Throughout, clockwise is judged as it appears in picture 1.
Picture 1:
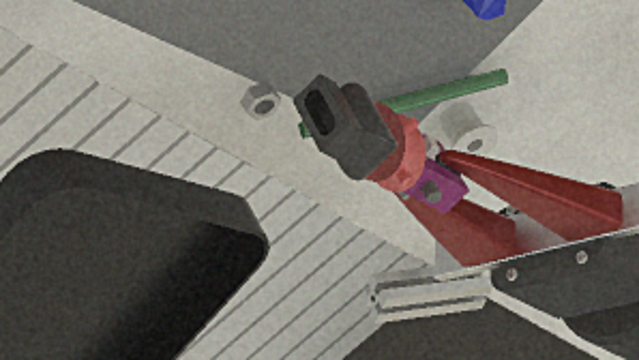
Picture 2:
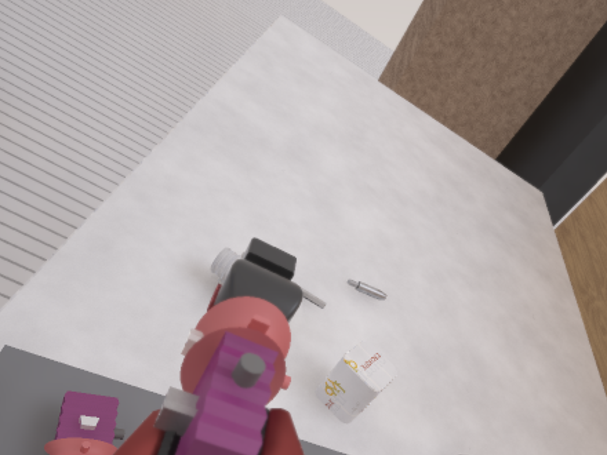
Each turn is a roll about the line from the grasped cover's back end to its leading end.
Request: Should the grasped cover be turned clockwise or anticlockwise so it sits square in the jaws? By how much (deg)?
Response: 31° clockwise

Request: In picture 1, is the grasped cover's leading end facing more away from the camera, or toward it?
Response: toward

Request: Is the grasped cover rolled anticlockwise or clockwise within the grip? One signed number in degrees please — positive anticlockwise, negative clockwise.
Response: 31

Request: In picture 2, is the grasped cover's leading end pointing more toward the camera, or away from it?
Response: away
